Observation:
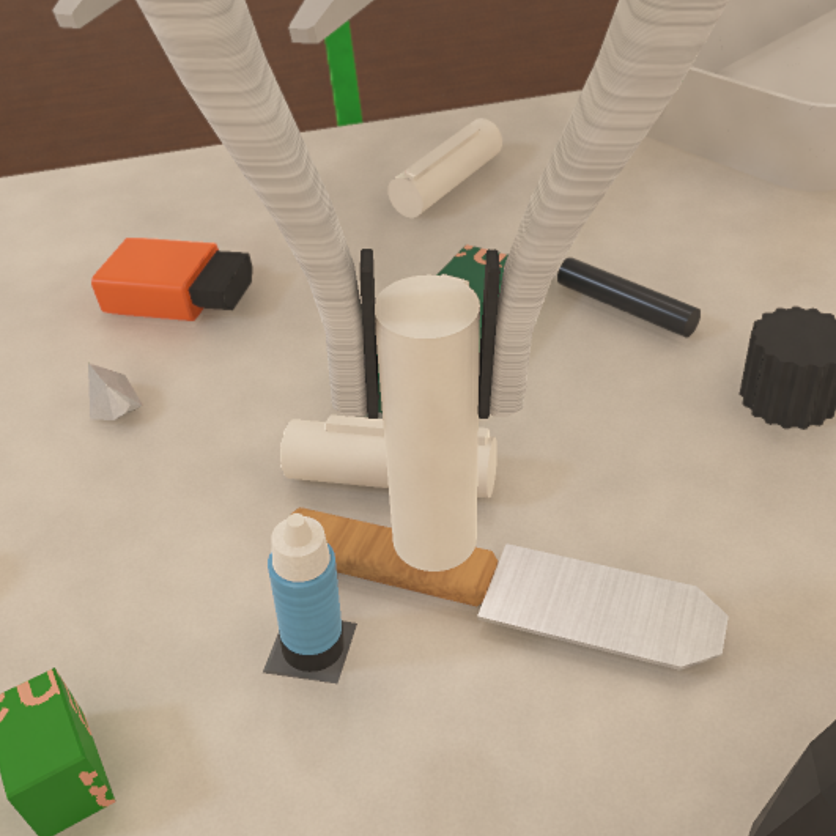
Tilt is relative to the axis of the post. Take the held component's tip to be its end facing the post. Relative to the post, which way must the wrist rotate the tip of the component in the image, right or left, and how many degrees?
Left, 2 degrees

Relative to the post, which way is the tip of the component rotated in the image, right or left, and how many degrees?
Right, 2 degrees

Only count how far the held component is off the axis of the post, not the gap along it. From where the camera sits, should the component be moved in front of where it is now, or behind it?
behind

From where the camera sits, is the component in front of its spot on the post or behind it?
in front

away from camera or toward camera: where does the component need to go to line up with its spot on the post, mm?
away from camera, 8.6 mm

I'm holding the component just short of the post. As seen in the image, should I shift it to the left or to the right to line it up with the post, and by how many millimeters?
To the left, 27.1 mm
